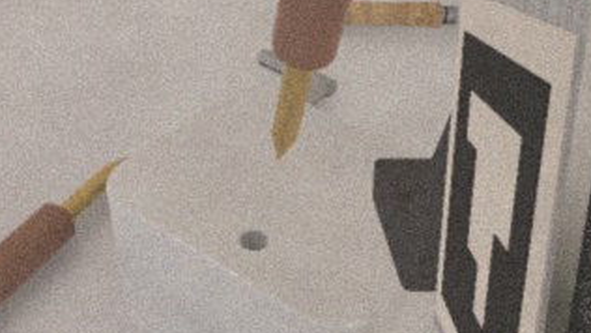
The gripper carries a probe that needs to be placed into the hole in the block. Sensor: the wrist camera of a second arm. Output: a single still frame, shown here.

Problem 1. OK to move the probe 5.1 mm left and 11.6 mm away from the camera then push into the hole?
Not yet. That move goes the wrong way. Tilt the probe's tail end 6.7° left and 14.1° away from the camera, pivoting on its bottom. Move the probe 5.1 mm left and 11.6 mm toward the camera. Then push it straight in.

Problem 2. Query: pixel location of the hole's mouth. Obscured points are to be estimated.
[254, 238]

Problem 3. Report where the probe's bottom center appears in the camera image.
[278, 158]

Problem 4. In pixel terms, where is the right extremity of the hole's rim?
[268, 239]

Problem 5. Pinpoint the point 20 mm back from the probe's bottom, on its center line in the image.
[292, 96]

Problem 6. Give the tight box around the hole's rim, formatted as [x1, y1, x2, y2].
[239, 228, 268, 248]

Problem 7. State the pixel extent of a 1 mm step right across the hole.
4.5

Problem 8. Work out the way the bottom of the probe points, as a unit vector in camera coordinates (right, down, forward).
[-0.14, 0.47, 0.87]

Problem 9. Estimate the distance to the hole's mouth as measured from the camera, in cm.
18.4 cm

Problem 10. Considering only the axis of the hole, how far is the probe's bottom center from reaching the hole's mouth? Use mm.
13.3 mm

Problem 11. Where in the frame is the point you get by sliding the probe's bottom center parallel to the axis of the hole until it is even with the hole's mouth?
[277, 204]

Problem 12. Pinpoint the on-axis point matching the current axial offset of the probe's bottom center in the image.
[254, 192]

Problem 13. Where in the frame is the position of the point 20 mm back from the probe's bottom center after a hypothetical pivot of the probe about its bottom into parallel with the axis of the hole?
[281, 79]
